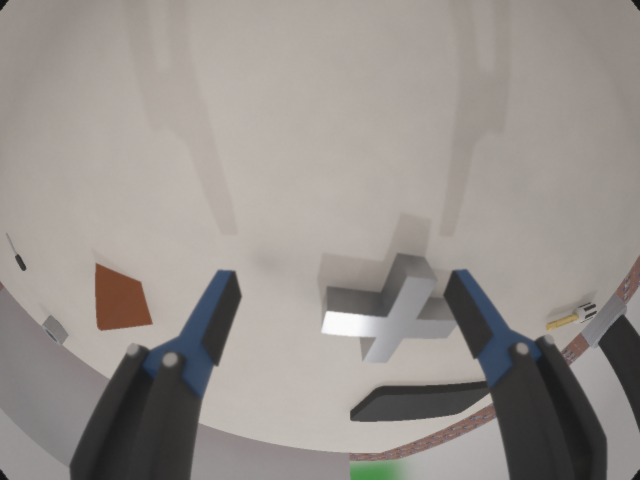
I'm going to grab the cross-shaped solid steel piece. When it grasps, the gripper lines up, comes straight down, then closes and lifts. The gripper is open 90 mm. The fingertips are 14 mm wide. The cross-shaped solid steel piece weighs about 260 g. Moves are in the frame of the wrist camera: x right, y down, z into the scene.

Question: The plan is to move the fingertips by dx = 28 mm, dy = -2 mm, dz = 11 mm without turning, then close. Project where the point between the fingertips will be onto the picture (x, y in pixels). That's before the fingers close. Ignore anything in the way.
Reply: [405, 276]

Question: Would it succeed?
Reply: Yes.

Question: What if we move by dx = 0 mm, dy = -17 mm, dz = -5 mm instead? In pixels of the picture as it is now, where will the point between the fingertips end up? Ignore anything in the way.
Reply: [350, 245]

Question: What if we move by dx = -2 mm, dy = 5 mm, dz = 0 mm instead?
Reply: [343, 298]

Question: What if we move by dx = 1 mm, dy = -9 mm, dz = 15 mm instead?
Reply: [345, 261]
